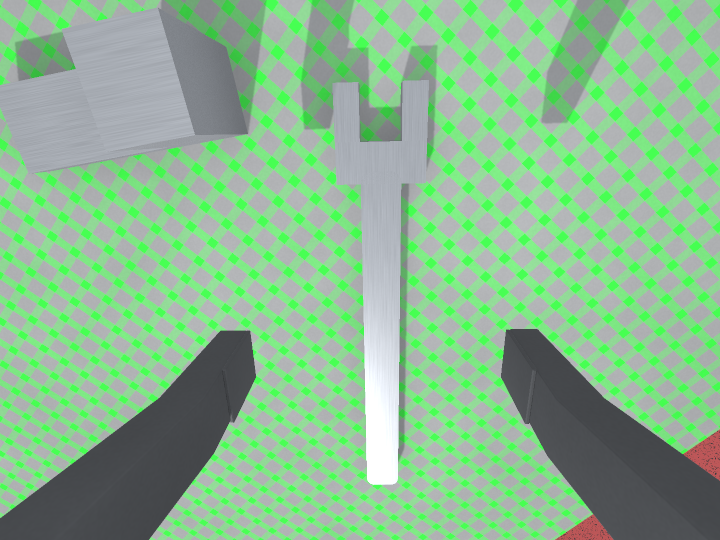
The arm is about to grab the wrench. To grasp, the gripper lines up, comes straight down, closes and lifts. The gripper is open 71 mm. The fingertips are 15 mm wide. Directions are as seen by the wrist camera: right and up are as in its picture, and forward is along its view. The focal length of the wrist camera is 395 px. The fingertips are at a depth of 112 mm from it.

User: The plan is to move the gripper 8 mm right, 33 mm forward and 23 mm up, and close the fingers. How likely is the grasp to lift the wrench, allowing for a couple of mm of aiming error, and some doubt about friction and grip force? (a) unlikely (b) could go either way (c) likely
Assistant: a
